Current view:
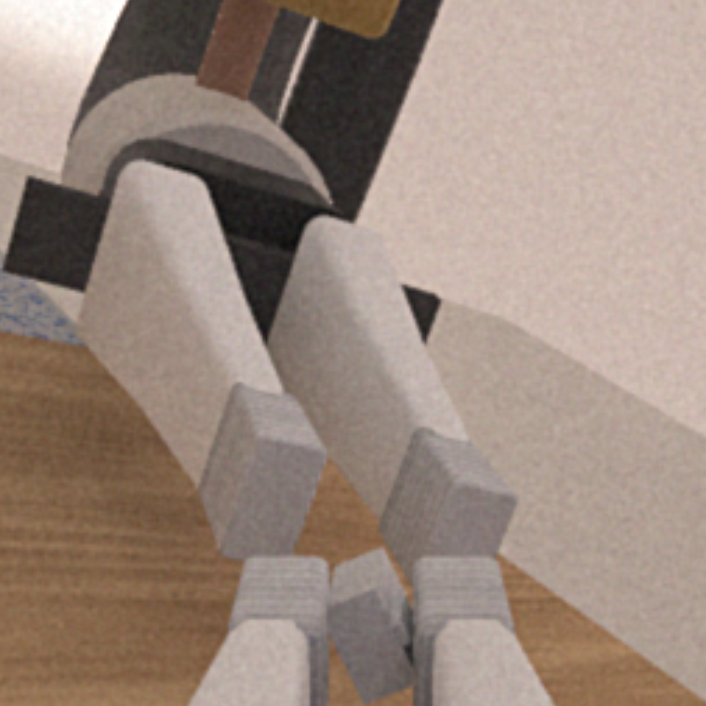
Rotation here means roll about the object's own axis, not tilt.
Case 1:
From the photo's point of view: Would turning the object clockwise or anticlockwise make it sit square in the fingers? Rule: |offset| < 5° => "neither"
Clockwise
